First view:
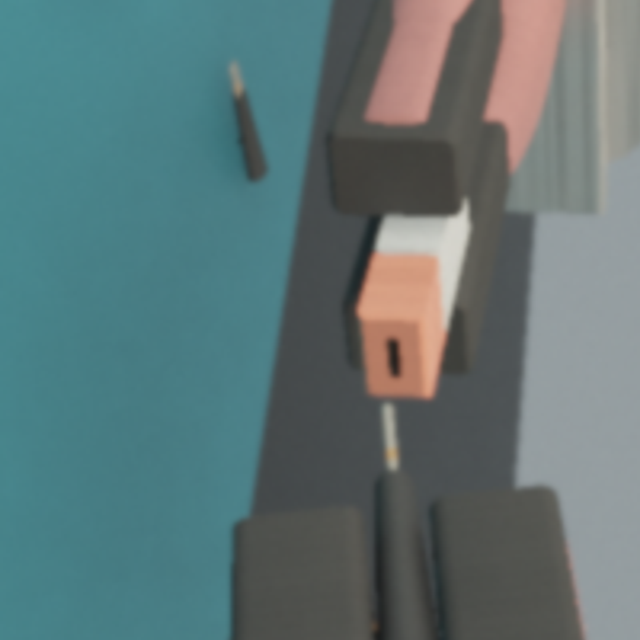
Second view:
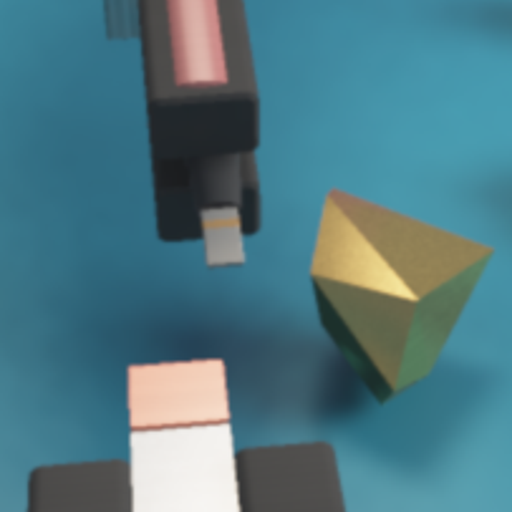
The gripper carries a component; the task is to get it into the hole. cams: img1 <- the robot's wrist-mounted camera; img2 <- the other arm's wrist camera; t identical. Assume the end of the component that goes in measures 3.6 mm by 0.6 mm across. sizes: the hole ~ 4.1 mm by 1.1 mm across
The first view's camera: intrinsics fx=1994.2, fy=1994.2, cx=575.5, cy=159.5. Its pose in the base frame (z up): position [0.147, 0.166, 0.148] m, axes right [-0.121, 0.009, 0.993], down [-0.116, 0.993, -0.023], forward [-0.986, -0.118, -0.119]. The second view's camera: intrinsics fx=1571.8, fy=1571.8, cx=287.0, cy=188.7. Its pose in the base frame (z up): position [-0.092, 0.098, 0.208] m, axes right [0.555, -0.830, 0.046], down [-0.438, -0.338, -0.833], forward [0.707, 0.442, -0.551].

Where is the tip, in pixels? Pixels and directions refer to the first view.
(388, 423)
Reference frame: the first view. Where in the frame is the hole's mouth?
(394, 357)
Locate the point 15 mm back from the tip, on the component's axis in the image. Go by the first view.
(402, 578)
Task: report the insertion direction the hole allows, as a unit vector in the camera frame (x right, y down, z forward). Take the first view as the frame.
[0.09, -0.55, 0.83]
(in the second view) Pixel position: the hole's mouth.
(177, 383)
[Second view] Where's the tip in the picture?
(225, 264)
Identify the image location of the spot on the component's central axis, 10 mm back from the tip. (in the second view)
(216, 189)
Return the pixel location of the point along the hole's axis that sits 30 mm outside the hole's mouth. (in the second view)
(163, 195)
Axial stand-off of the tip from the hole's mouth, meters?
0.0140 m
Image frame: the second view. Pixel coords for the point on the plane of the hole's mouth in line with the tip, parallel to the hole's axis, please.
(236, 358)
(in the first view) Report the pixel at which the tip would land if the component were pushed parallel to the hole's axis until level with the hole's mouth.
(418, 303)
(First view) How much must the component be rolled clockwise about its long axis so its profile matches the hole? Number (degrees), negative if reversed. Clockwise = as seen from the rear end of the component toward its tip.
0
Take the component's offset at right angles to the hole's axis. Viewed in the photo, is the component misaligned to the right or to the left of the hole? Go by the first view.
Right
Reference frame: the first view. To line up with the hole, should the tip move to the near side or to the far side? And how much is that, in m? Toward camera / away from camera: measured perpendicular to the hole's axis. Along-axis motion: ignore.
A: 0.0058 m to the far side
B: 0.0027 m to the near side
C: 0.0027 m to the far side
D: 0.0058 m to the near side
A
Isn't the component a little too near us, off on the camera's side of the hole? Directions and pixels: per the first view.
Yes
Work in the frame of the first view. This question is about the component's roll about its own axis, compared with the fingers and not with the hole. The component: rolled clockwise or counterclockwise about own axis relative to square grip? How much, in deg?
0 deg
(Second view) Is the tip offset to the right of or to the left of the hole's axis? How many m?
Right, 0.0055 m
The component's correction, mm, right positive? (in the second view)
-5.5 mm
